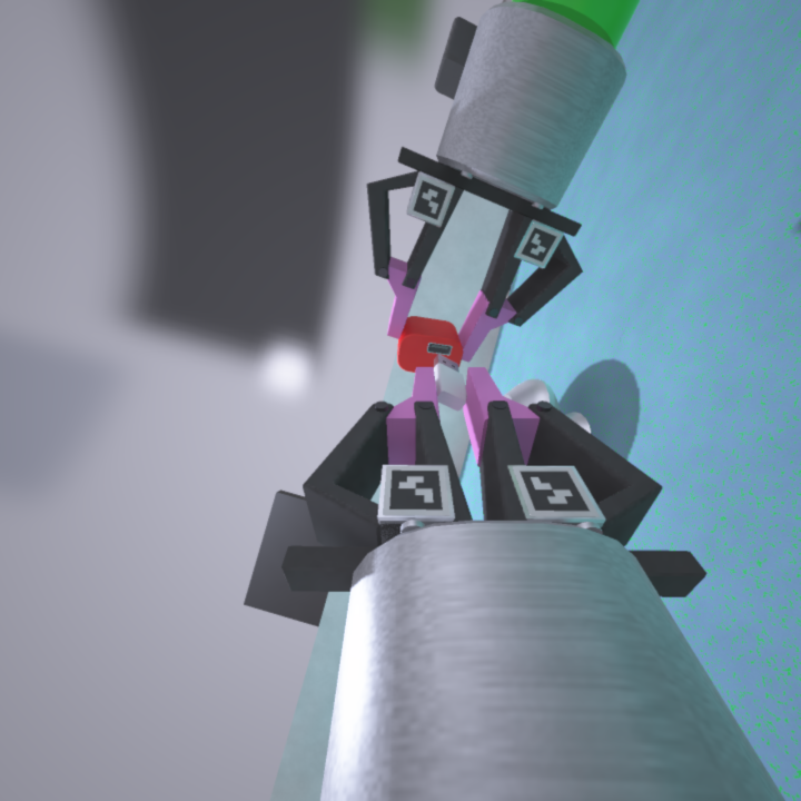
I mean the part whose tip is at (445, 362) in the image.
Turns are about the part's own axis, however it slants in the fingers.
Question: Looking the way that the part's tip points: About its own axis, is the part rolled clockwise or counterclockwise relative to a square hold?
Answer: clockwise

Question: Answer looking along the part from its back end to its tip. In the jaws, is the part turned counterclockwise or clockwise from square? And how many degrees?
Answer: 29 degrees clockwise
